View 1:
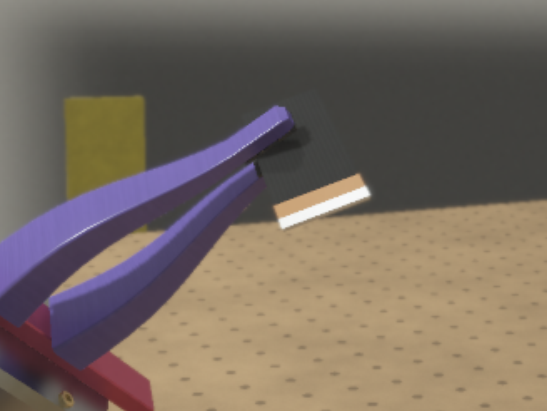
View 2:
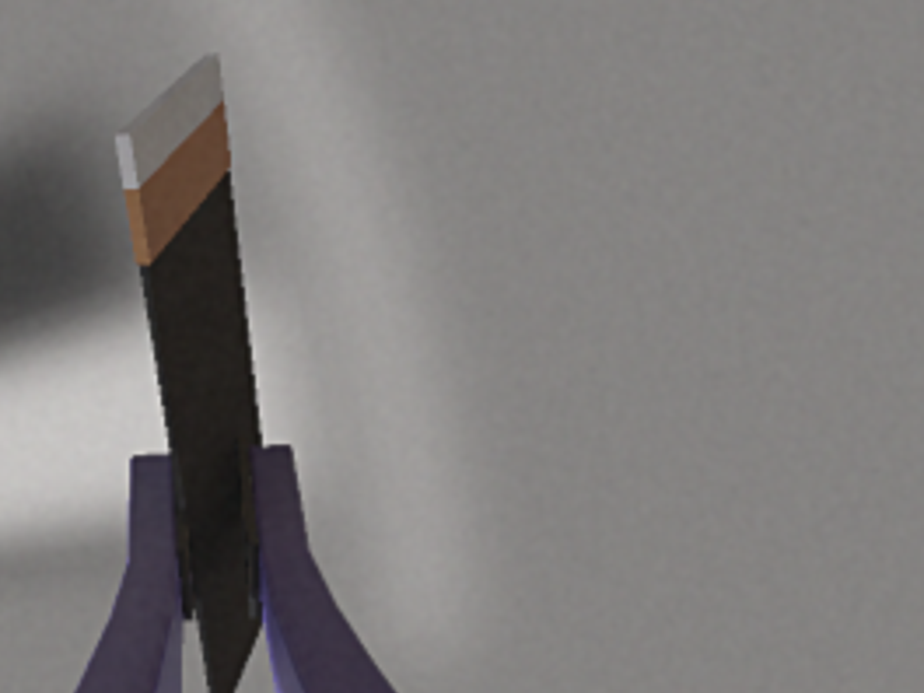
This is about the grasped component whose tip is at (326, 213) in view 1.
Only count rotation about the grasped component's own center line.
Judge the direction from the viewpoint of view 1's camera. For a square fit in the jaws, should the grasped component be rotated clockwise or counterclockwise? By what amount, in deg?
Counterclockwise, 19°
